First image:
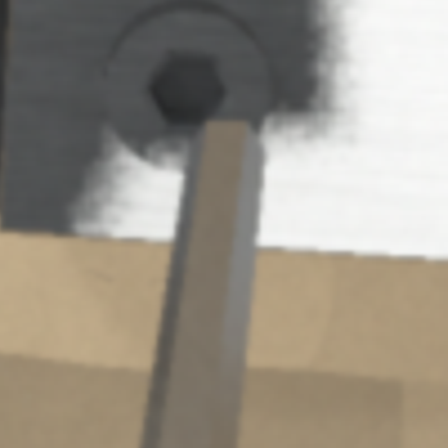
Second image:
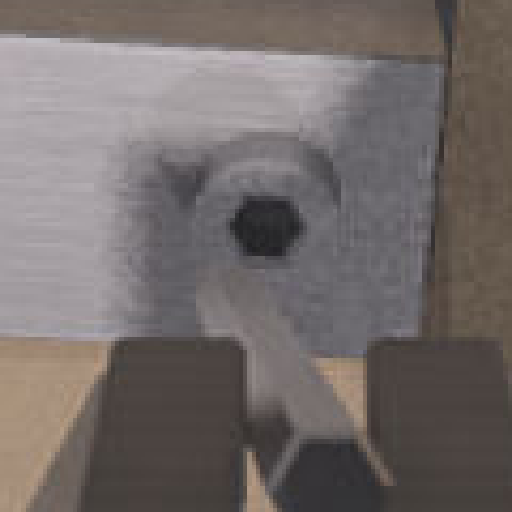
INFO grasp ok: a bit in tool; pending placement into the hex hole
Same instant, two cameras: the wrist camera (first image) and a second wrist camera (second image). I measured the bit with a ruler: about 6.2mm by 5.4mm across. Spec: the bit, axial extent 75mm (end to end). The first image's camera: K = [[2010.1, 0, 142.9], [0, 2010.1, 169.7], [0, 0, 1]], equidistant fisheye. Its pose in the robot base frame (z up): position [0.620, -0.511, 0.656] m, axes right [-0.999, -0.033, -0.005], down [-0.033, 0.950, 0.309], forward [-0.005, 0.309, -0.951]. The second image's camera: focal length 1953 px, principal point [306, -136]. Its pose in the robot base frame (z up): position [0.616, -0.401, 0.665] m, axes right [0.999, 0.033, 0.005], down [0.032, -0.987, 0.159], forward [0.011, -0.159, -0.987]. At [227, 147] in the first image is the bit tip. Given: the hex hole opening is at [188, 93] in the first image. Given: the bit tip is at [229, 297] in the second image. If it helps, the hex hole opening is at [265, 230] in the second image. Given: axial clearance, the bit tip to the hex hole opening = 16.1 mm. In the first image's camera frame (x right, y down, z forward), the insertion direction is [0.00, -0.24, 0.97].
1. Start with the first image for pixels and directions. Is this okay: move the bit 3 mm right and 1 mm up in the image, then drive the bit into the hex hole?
Not yet. That move goes the wrong way. Swing the bit's rear end 5.9° right and 19.1° up in the image, pivoting on its tip. Turn it 3.9° clockwise, as seen from its rear end. Shift the bit 3 mm left and 1 mm up in the image. Then push it straight in.
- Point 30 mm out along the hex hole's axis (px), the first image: [197, 176]
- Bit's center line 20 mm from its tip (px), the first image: [208, 298]
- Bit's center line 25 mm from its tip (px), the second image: [251, 339]
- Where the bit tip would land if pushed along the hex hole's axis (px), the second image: [236, 220]
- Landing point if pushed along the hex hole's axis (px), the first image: [219, 105]
